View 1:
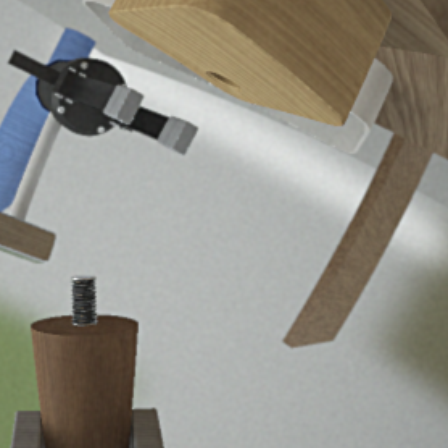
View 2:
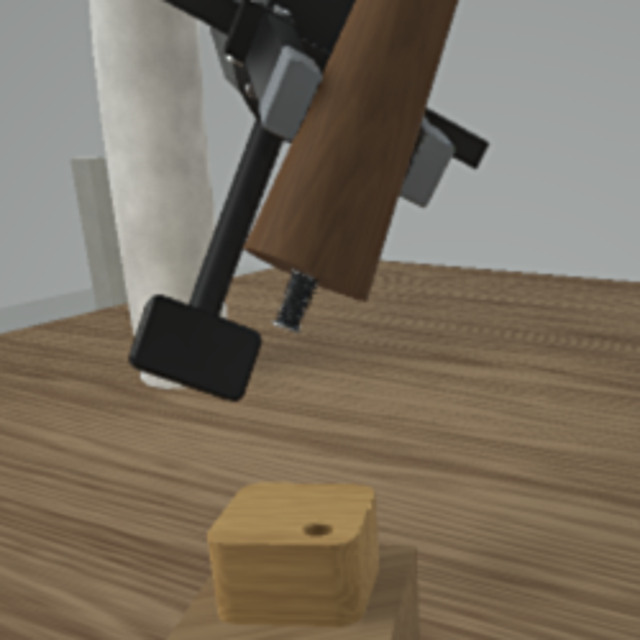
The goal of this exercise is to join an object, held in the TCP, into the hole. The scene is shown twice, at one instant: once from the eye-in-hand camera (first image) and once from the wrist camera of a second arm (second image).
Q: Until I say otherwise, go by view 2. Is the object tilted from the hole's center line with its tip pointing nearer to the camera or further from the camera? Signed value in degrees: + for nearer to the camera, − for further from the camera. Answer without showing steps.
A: 15
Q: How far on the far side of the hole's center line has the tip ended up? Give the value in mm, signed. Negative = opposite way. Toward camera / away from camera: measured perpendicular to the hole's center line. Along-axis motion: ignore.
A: -20.7
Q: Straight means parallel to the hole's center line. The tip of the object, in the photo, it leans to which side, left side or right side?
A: left
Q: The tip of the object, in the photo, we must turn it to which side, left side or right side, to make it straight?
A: right
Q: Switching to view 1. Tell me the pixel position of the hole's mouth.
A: [224, 81]
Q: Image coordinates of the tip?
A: [83, 276]
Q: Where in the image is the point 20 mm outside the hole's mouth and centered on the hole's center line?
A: [188, 151]
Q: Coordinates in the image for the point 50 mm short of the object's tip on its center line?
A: [86, 433]
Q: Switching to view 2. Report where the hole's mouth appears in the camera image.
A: [318, 528]
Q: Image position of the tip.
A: [286, 329]
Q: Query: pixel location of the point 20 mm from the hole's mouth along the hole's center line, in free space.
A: [313, 466]
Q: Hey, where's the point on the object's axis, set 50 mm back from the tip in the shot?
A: [358, 138]
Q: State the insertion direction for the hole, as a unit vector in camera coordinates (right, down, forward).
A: [0.01, 0.91, 0.41]
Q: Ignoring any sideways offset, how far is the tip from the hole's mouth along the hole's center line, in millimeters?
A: 65.6 mm
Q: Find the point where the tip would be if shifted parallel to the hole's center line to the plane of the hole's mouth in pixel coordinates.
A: [307, 561]
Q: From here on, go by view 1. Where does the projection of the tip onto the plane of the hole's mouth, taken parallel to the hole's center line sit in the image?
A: [185, 76]
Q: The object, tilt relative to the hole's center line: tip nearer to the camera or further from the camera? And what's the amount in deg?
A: Further, 7°
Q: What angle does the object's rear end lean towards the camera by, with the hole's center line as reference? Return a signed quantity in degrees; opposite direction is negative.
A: 7
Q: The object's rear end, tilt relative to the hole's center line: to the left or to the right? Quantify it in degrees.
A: Right, 29°
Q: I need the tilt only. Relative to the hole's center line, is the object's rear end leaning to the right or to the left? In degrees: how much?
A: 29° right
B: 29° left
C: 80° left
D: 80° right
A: A
